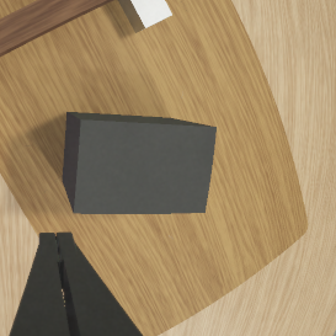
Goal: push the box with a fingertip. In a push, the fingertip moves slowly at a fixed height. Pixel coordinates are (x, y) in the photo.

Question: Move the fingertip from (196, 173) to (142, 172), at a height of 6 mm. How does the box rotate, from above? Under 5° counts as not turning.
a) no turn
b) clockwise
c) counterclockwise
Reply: b
